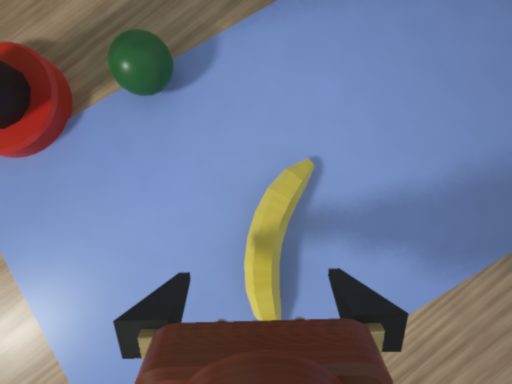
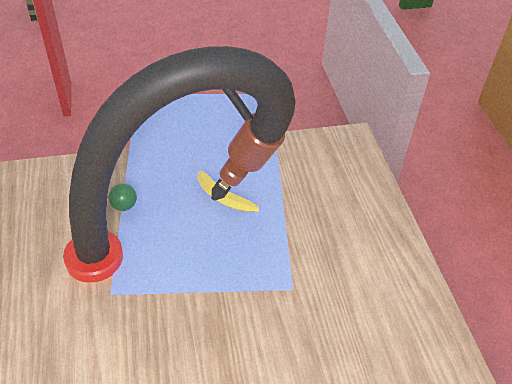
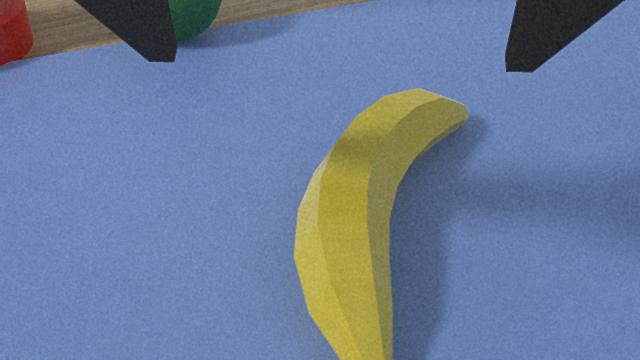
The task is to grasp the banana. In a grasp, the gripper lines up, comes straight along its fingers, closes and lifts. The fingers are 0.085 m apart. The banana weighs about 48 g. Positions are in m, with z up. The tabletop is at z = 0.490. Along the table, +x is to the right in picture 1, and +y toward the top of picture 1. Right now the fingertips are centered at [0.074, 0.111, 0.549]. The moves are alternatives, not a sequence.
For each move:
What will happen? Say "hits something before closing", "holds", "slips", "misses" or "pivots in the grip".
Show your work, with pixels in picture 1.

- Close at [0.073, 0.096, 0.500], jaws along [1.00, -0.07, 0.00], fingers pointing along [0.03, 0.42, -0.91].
Open fingertips: [202, 276] and [312, 284]
Their height above the table: 0.010 m
Way in: clear.
The fingers overlap it by 0.015 m from their tips.
Width at the pads: 0.025 m
Once gripped, the pads press on it head-on.
Weight: about 48 g
Center of mass: [271, 241]
The pads can hold that.
Answer: holds

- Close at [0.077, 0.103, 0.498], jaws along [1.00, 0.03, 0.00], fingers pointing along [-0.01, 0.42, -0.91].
Open fingertips: [208, 273] and [317, 270]
Their height above the table: 0.008 m
Way in: clear.
The fingers overlap it by 0.017 m from their tips.
Width at the pads: 0.026 m
Once gripped, the pads press on it head-on.
Weight: about 48 g
Center of mass: [271, 241]
The pads can hold that.
Answer: holds

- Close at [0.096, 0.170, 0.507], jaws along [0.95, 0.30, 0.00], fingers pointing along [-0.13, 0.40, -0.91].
Open fingertips: [233, 201] and [339, 167]
Their height above the table: 0.017 m
Way in: clear.
The fingers overlap it by 0.008 m from their tips.
They meet a corner or a slope.
That's too steep for friction to hold.
Answer: slips

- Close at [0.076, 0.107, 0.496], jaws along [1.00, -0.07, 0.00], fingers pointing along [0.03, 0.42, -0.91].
Open fingertips: [206, 261] and [314, 268]
Their height above the table: 0.006 m
Way in: clear.
The fingers overlap it by 0.020 m from their tips.
Width at the pads: 0.026 m
Once gripped, the pads press on it about 5° from head-on.
Weight: about 48 g
Center of mass: [271, 241]
The pads can hold that.
Answer: holds
